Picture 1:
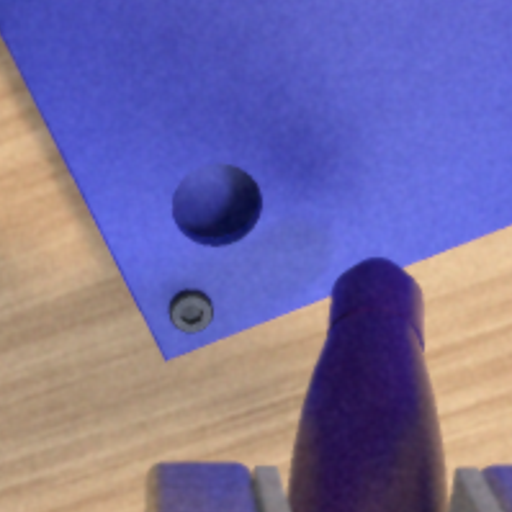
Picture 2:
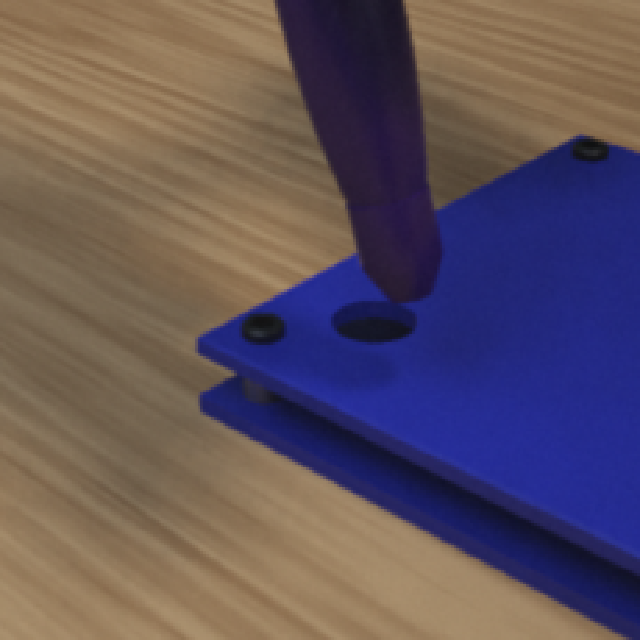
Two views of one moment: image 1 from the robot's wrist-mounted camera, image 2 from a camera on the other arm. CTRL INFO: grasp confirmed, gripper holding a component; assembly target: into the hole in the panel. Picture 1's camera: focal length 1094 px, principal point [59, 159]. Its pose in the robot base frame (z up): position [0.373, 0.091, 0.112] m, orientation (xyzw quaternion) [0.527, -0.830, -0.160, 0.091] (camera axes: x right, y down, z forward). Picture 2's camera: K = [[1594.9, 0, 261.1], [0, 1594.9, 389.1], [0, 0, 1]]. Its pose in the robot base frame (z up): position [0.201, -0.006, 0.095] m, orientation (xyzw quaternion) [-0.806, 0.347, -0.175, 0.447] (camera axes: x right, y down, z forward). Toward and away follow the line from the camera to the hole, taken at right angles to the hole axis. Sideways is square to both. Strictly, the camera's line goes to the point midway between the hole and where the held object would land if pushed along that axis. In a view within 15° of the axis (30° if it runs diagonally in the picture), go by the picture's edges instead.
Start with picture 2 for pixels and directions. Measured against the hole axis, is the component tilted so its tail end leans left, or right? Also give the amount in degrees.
14 degrees left
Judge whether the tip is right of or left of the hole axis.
Right
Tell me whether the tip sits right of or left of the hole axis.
Right
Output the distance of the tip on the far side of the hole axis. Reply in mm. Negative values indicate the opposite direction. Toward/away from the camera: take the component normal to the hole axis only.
-14.6
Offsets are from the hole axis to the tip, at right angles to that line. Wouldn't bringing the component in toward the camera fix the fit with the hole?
No
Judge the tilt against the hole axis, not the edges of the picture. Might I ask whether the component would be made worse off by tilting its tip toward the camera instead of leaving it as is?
Yes
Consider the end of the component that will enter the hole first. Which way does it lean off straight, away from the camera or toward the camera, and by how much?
Toward the camera, 10°
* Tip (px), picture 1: [377, 276]
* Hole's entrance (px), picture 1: [217, 205]
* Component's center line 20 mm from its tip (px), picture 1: [371, 411]
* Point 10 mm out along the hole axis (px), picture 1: [228, 245]
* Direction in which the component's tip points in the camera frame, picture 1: [0.27, -0.49, 0.83]
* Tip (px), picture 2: [411, 294]
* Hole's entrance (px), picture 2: [374, 321]
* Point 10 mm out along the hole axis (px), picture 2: [375, 244]
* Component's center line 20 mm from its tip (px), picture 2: [365, 109]
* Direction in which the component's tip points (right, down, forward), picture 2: [0.26, 0.90, 0.36]
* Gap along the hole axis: 11.8 mm
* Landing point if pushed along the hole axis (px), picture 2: [408, 390]
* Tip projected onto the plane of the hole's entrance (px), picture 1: [350, 227]
